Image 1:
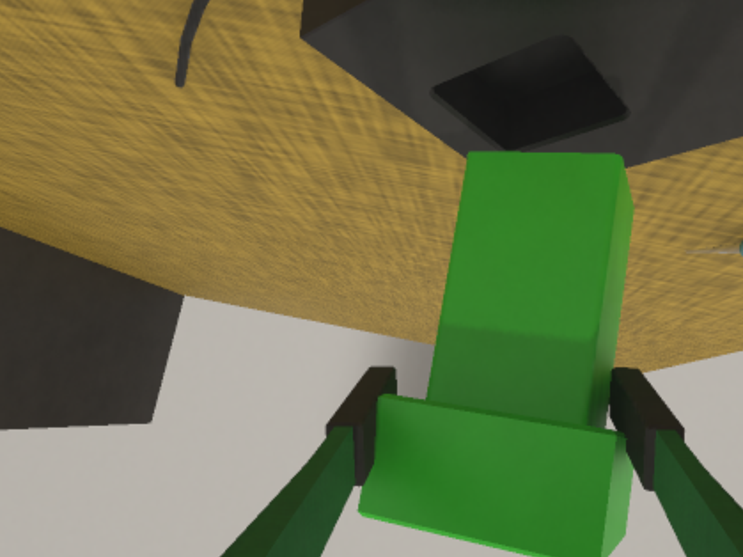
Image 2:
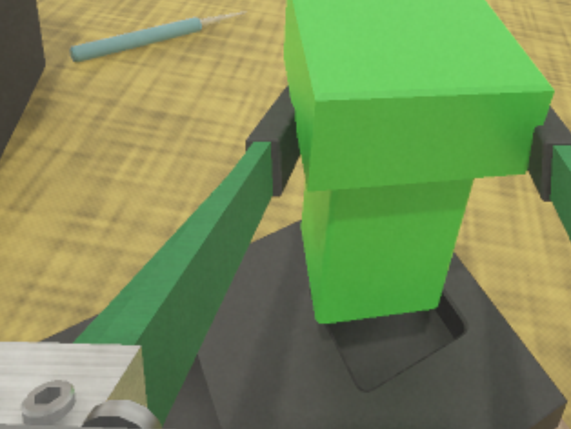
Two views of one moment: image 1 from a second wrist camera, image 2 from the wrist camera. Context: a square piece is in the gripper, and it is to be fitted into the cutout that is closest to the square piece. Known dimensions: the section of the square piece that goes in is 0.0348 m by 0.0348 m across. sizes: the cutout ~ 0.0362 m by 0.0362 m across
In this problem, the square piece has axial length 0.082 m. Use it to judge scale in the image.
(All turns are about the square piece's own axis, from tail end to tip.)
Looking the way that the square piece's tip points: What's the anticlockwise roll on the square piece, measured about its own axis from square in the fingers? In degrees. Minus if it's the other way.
16
